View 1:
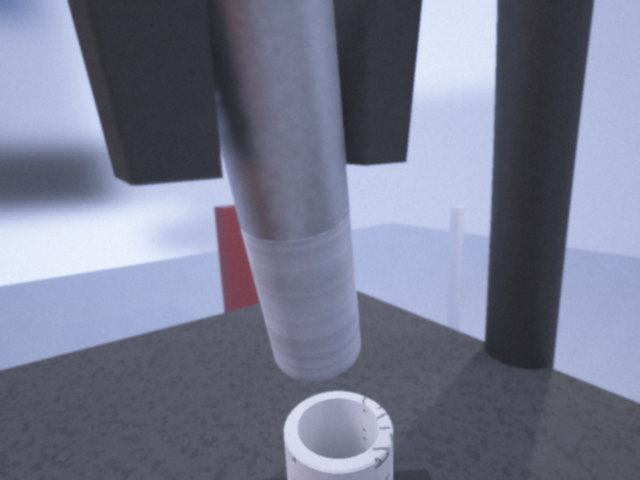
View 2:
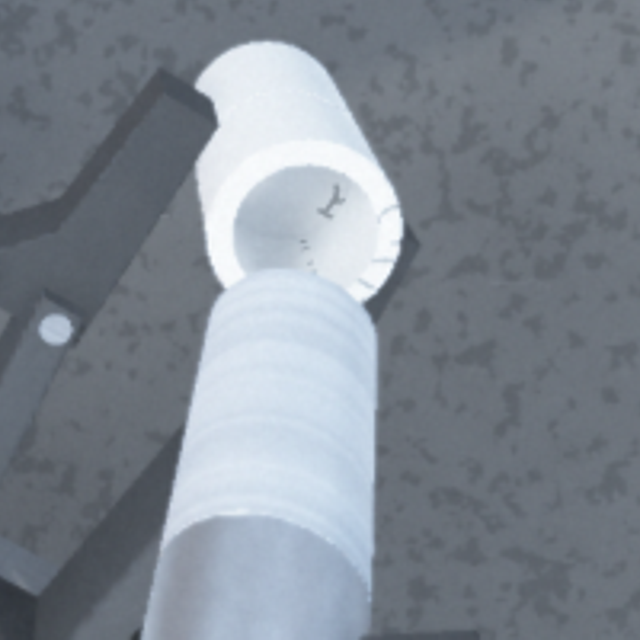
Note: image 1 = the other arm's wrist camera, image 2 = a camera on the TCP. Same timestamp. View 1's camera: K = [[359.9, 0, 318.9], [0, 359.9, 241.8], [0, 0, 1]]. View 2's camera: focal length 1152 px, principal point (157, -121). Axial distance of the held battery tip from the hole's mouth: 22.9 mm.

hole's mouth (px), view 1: (338, 425)
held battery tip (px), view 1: (317, 345)
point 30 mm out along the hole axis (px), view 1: (333, 307)
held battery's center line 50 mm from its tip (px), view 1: (274, 92)
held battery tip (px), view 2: (292, 335)
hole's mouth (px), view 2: (305, 234)
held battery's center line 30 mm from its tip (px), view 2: (263, 581)
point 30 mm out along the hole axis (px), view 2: (351, 366)
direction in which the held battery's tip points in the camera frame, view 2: [0.19, -0.34, 0.92]
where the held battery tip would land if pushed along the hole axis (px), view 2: (266, 239)
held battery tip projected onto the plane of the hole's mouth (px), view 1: (321, 436)

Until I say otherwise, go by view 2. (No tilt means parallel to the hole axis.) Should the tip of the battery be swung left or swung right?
It should be swung left.

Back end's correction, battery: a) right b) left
a

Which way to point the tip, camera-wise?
Away from the camera.

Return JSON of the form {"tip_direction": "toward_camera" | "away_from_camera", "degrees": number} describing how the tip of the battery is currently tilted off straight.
{"tip_direction": "toward_camera", "degrees": 7}
